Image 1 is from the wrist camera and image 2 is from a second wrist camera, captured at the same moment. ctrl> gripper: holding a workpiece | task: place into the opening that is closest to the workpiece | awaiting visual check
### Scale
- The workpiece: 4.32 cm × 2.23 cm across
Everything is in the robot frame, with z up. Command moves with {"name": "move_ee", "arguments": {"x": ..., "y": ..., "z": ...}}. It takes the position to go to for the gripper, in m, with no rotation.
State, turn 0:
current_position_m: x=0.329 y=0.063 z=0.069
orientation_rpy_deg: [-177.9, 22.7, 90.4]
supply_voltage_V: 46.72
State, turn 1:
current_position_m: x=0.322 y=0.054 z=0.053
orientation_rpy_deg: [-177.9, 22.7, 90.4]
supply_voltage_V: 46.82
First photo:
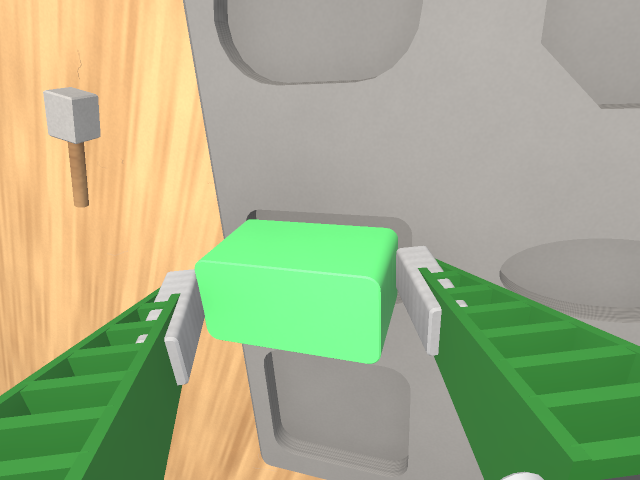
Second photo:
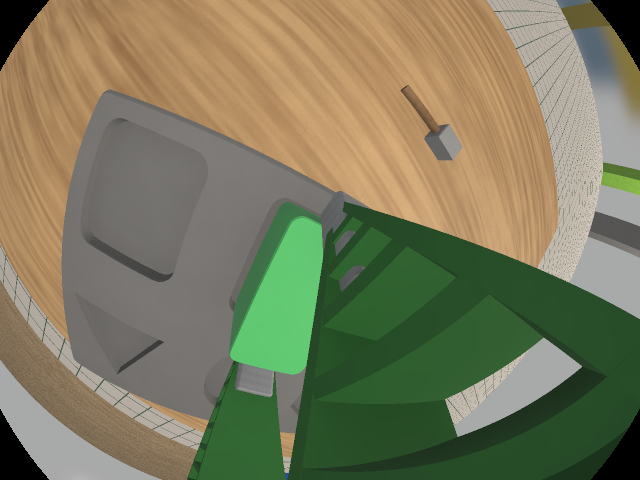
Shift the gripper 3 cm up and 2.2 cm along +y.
{"name": "move_ee", "arguments": {"x": 0.322, "y": 0.076, "z": 0.083}}
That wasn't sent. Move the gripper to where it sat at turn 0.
{"name": "move_ee", "arguments": {"x": 0.329, "y": 0.063, "z": 0.069}}
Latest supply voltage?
46.82 V
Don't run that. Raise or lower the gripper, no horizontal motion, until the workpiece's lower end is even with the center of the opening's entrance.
{"name": "move_ee", "arguments": {"x": 0.322, "y": 0.054, "z": 0.050}}
